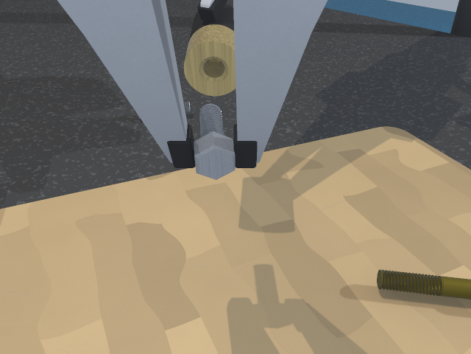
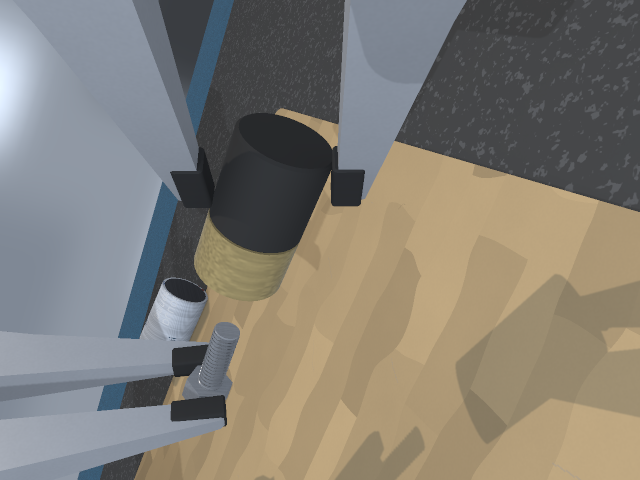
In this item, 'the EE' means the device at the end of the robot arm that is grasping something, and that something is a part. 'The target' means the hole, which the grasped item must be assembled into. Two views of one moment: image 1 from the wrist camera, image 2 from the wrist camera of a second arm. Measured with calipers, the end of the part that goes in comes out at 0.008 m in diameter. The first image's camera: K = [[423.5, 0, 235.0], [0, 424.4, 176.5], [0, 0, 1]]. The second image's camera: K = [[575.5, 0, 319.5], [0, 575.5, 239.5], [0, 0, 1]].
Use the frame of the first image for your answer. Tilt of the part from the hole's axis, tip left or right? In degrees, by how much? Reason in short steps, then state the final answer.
Tip at (210, 112)
20 mm back along its center line: (213, 146)
If it were straight, that would be at (206, 147)
The difference has a component of 6.9 px right
At about 3.07 px/mm, that's 6.9 / 3.07 = 2.2 mm
Its rear end leans asin(2.2 / 20) = 6° that way, so its tip points left
Final answer: Left, 6 degrees

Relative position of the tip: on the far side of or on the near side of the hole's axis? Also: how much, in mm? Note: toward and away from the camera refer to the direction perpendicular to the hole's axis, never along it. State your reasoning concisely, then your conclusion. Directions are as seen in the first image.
The first image: tip at (210, 112), hole at (213, 70)
The second image: tip at (227, 330), hole at (238, 268)
Let g be the gap along the axis, d the offset away from the first image's camera, and s the offset to the right in the first image
s ≈ 0.4 mm
In the first image it looks 14.8 mm out along the axis: 0.48 g + 0.88 d = 14.8
In the second image it looks 18.0 mm out along the axis: 0.77 g - 0.28 d + 0.58 s = 18.0
Solving: g = 24.4 mm, d = 3.5 mm
Final answer: Far side, 3.5 mm

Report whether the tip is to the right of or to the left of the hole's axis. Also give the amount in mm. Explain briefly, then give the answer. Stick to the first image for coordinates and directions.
Tip at (210, 112), hole at (213, 70)
Gap along the axis ≈ 24.5 mm
Pushed straight in, it lands at (213, 78)
Its miss has a component of 0.9 px right
Scale that way ≈ 2.5 px/mm
Offset = 0.9 / 2.5 = 0.4 mm
Final answer: Right, 0.4 mm
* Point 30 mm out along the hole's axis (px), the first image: (209, 113)
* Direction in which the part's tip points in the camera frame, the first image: [-0.10, -0.67, 0.73]
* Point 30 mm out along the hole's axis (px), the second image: (211, 341)
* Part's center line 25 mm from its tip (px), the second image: (207, 389)
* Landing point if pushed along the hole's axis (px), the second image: (251, 269)
